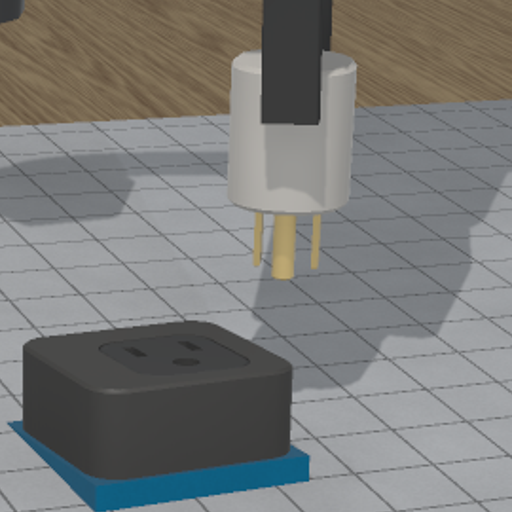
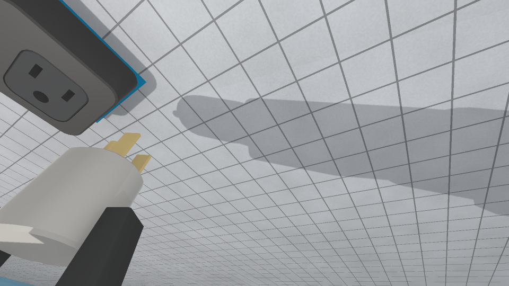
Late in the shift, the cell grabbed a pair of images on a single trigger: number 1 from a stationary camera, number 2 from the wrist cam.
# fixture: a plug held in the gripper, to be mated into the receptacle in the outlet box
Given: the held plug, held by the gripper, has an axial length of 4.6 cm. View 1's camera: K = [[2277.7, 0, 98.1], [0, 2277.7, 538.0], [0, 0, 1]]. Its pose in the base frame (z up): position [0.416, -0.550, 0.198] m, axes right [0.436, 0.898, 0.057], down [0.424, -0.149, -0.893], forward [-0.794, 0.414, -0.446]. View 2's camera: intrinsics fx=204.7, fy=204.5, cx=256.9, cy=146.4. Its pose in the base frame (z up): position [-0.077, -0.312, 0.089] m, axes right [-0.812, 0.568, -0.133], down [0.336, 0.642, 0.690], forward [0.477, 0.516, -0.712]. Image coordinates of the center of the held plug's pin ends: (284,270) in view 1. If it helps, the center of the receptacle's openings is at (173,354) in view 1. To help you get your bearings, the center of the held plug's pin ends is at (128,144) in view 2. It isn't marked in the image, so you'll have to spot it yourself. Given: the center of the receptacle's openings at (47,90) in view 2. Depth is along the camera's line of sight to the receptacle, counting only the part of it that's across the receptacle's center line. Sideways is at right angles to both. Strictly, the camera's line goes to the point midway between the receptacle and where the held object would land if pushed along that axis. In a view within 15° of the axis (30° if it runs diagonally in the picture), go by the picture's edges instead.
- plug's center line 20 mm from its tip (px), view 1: (288,180)
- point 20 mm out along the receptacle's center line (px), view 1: (175,260)
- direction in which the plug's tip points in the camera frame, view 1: [-0.02, 0.93, 0.38]
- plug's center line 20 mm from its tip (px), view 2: (99,179)
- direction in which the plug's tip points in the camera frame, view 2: [0.07, -0.66, 0.75]
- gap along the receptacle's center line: 11.0 mm
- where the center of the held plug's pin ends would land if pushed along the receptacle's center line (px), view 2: (139,130)
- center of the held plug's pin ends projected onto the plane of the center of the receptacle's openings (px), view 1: (282,319)
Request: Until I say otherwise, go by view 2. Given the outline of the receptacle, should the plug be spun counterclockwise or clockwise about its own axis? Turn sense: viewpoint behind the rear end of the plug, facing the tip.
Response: counterclockwise
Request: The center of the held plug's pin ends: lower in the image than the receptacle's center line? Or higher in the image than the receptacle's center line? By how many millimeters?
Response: 34.7 mm lower
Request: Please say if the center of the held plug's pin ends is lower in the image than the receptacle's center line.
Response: yes
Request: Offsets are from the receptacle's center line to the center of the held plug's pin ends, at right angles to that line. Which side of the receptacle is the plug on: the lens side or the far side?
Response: the lens side
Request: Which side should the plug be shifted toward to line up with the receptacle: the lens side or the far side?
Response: the far side
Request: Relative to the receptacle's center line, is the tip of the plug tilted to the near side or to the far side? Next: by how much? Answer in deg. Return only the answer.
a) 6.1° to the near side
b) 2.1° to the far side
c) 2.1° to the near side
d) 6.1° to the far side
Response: c
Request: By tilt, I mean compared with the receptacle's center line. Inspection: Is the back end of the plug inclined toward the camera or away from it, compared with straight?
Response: The back end is inclined 2.1° away from the camera.
